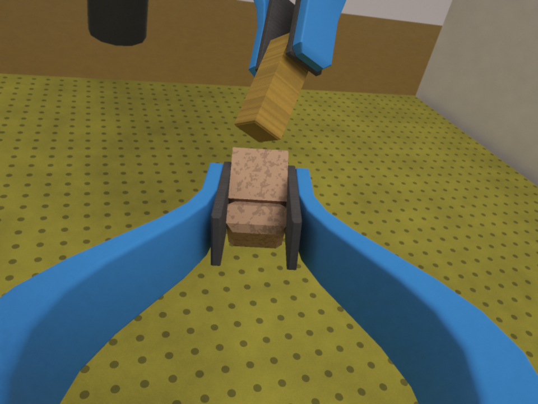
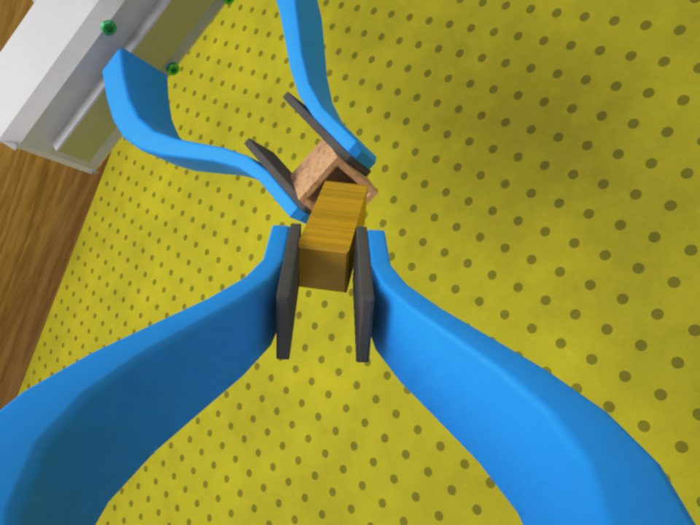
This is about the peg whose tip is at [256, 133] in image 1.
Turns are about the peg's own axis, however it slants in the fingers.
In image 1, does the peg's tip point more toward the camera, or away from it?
Toward

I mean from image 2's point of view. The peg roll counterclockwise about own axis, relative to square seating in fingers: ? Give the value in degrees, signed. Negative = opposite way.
1

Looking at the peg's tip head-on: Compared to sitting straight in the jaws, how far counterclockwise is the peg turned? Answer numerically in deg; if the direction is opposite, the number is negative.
-1
